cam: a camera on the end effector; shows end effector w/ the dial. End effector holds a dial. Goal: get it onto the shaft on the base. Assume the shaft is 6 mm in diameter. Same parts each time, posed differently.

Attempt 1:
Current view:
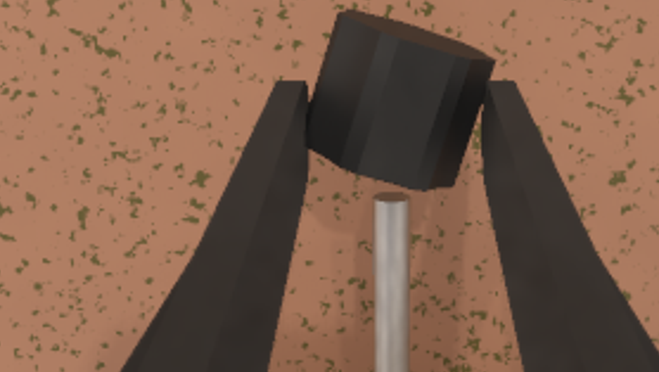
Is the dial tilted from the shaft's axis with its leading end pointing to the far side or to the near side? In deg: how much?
0 deg

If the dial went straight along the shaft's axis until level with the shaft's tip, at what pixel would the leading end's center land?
(376, 200)

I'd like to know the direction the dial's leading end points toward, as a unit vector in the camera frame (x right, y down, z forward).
[-0.30, 0.94, 0.14]

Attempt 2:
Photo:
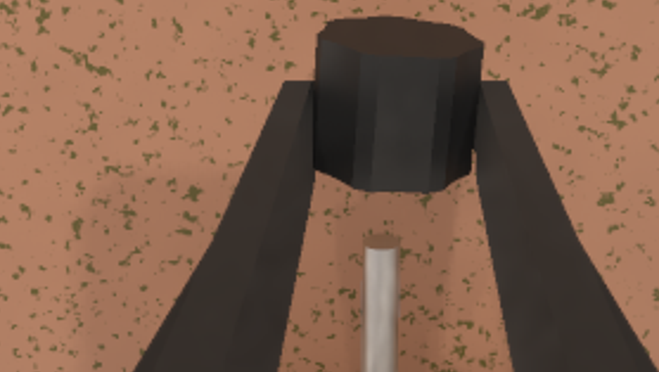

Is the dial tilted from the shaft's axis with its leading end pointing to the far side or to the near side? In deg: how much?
0 deg

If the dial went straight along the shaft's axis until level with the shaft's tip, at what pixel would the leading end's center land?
(389, 242)

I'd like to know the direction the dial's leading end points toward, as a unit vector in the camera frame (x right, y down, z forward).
[-0.08, 0.96, 0.28]

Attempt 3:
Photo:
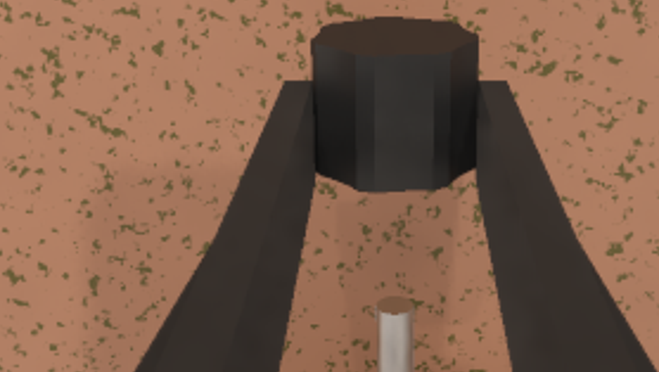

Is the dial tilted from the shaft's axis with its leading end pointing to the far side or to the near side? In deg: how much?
0 deg

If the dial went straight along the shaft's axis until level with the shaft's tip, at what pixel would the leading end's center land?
(394, 305)

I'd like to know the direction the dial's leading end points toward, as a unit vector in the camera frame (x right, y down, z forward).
[0.00, 0.96, 0.28]

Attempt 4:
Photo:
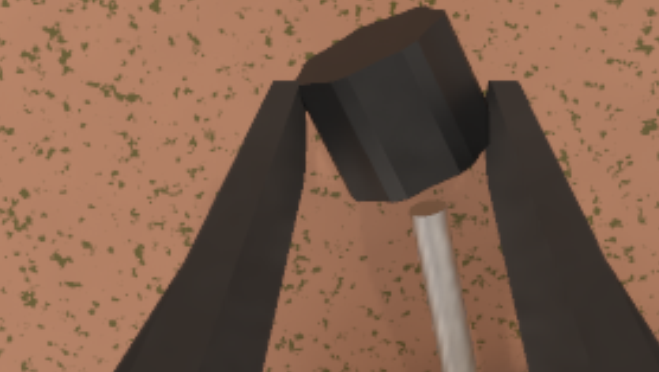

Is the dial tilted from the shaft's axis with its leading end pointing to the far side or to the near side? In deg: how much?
0 deg

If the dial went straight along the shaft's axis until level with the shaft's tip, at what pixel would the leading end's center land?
(434, 212)

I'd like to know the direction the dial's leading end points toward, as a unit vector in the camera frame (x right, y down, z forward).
[0.42, 0.87, 0.27]

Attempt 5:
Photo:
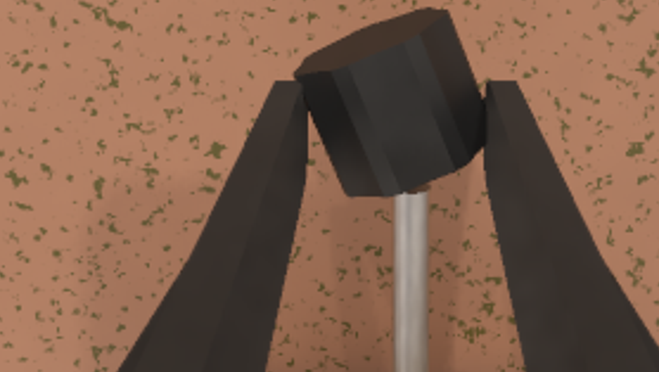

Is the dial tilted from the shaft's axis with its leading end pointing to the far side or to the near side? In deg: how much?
2 deg to the near side

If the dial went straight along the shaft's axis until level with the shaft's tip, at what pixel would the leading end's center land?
(419, 187)

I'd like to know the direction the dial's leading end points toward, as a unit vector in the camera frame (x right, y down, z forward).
[0.37, 0.90, 0.22]

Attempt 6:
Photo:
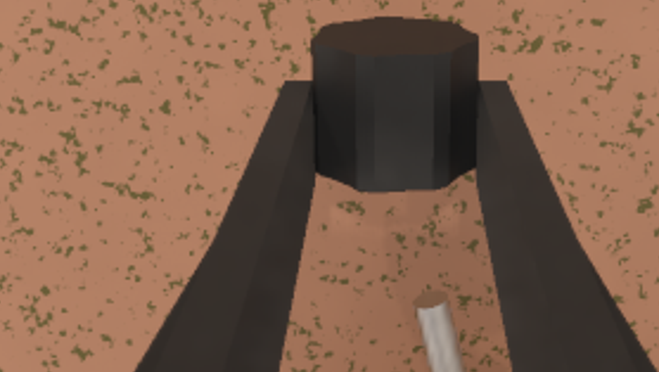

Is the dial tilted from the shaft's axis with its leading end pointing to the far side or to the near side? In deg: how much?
3 deg to the far side

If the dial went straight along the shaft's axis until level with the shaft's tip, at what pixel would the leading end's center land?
(431, 313)

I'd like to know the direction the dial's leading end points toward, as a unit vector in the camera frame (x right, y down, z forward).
[0.00, 0.96, 0.28]

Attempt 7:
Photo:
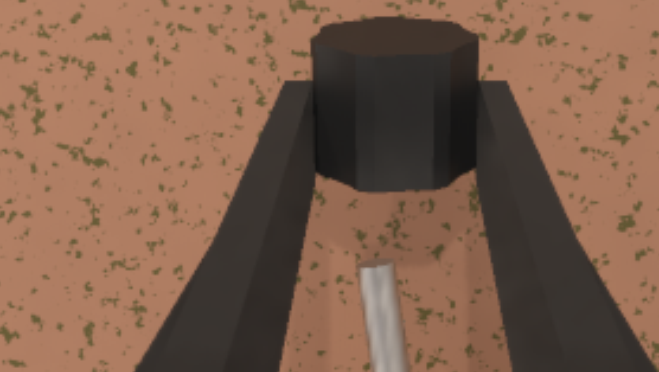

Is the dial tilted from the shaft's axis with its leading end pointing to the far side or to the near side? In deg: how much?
14 deg to the far side

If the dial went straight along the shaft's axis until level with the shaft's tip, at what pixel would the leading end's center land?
(407, 253)

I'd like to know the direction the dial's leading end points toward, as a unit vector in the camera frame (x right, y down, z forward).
[0.00, 0.96, 0.28]

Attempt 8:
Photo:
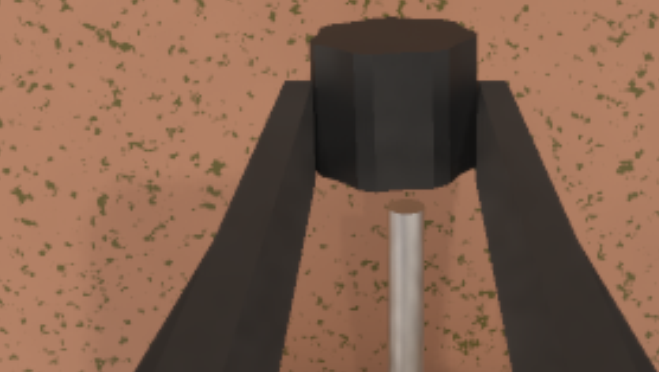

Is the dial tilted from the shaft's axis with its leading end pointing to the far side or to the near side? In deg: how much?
1 deg to the near side

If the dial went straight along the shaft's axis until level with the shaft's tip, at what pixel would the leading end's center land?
(395, 216)

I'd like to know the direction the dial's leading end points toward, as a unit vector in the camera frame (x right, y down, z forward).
[0.02, 0.97, 0.26]
